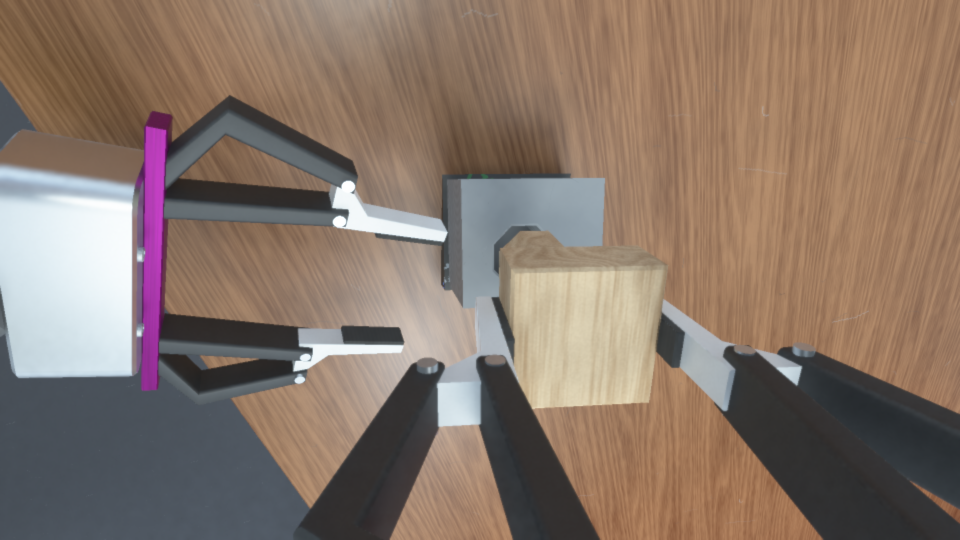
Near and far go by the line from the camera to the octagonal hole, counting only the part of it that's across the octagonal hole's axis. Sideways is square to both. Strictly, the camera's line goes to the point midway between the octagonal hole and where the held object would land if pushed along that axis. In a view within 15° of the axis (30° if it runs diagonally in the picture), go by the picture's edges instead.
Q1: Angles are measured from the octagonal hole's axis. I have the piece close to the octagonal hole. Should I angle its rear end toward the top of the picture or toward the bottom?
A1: Top
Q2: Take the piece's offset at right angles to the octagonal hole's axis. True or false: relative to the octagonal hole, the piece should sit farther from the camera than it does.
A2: True
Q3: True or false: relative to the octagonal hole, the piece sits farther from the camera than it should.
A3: False
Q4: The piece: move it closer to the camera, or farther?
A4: Farther
